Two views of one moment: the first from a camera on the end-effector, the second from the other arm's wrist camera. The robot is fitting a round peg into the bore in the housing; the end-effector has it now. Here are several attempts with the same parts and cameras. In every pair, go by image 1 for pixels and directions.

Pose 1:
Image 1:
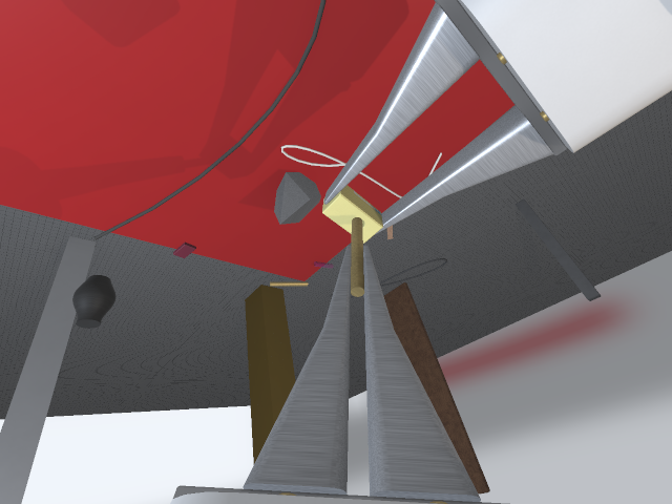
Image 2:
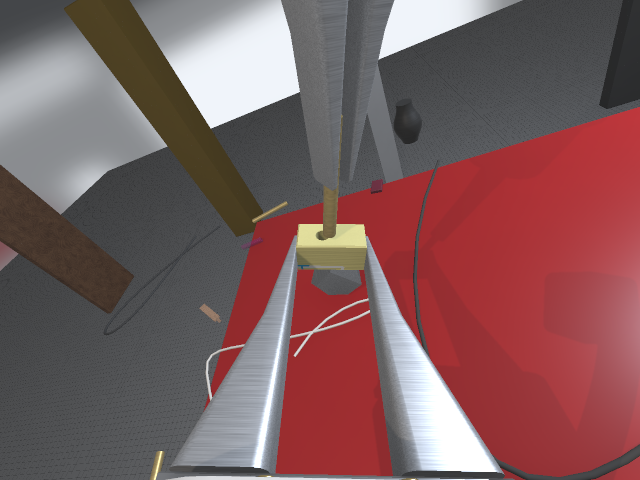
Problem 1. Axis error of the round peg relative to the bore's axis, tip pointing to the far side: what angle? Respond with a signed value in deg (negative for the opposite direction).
0

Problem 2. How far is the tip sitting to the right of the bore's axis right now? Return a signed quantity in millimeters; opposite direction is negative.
-1.4

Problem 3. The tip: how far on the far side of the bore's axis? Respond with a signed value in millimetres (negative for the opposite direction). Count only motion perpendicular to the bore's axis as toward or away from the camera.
-3.9

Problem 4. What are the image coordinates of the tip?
x=357, y=221

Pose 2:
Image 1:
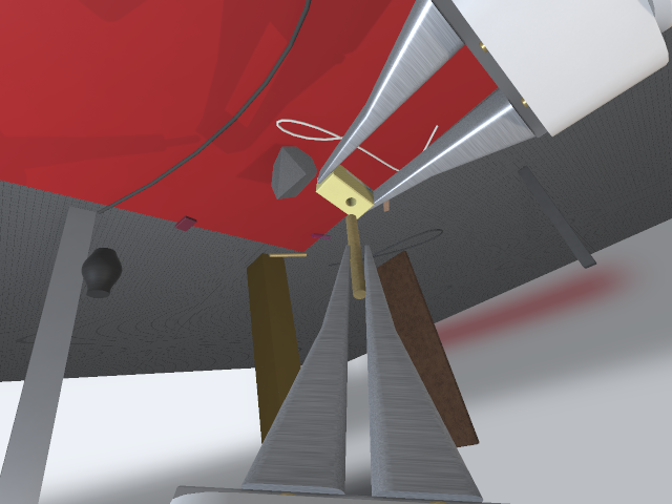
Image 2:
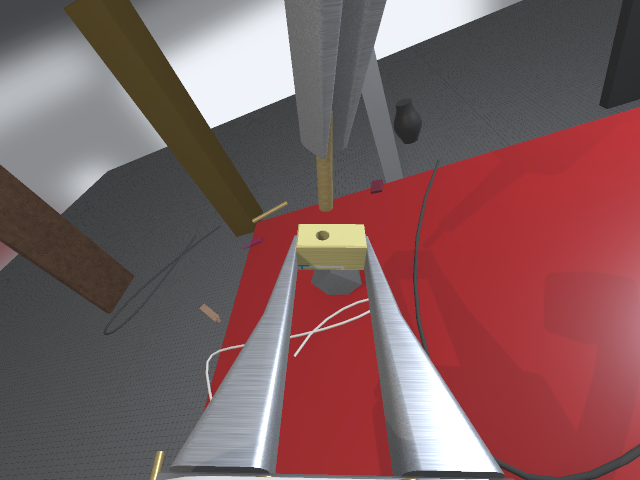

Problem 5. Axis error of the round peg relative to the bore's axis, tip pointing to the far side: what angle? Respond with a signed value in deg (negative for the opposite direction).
2

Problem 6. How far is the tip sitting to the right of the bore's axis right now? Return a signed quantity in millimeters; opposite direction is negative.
-0.1

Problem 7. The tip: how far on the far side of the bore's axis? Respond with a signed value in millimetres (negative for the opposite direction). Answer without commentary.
-2.4

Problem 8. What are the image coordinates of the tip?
x=351, y=218

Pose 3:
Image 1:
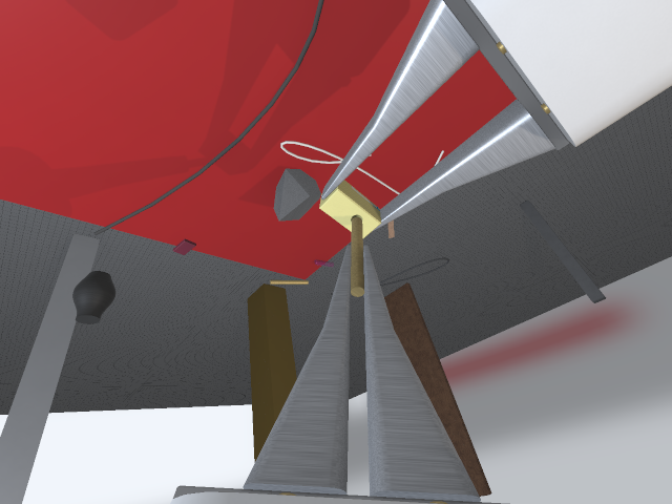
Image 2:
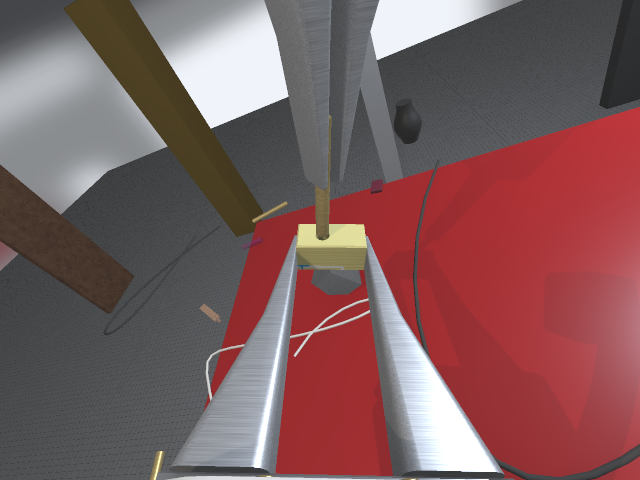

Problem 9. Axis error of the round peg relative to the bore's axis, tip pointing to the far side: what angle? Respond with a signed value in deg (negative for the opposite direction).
0

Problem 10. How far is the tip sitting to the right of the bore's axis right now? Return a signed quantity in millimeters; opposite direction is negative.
0.0

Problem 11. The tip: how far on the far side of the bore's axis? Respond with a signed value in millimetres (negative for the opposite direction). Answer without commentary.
0.0

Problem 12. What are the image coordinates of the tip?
x=357, y=221
